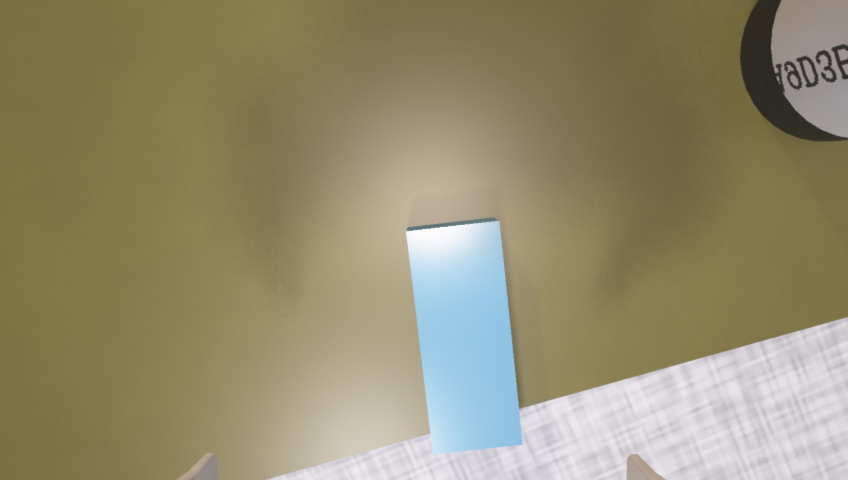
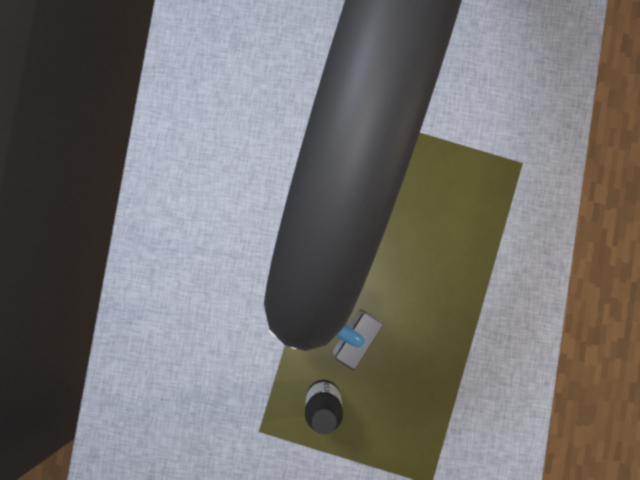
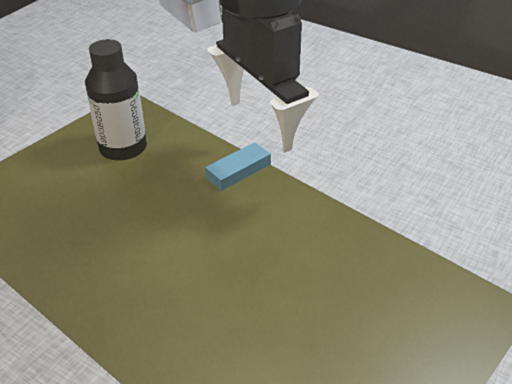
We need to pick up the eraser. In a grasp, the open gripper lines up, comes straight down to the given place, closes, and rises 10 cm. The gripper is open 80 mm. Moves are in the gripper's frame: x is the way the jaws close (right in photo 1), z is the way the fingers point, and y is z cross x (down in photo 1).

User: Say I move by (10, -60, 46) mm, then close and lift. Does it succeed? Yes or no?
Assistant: No

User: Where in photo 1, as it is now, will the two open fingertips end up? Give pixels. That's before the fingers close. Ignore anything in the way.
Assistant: (307, 165) and (618, 166)

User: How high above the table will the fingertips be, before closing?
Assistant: 4 mm
